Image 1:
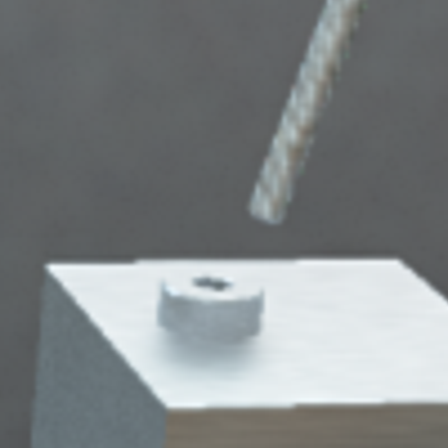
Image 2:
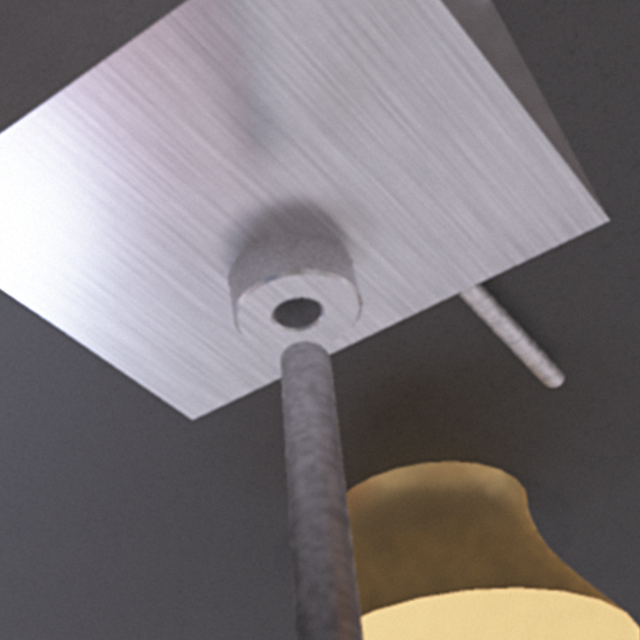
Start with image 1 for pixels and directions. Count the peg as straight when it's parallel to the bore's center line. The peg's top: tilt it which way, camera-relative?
Toward the camera.

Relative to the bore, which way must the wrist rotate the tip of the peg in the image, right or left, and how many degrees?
Right, 14.5 degrees

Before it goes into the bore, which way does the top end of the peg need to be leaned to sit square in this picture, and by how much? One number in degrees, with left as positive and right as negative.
14.5°

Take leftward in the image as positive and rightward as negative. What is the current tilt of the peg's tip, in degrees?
14.5°

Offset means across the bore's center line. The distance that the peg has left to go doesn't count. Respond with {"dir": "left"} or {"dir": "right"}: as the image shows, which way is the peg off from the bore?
{"dir": "right"}

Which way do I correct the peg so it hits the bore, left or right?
left

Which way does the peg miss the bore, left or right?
right
